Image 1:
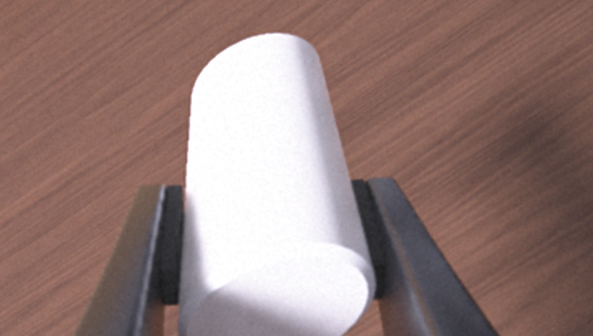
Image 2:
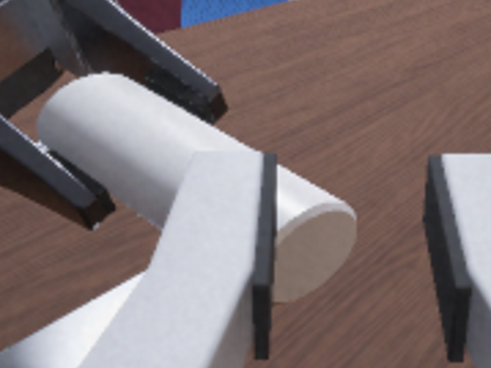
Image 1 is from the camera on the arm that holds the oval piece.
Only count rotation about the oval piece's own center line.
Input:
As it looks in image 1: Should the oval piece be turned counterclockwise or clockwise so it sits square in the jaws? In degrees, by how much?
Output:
Clockwise, 30°
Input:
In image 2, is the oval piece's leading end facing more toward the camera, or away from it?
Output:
Toward
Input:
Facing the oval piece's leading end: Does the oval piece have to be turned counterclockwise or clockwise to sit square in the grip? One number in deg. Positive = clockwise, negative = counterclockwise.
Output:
-30
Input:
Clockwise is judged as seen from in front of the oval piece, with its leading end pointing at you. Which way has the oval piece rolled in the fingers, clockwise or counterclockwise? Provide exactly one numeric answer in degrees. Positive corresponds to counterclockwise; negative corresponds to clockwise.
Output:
-30
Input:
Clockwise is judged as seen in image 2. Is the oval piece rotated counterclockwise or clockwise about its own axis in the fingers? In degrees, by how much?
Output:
Clockwise, 30°
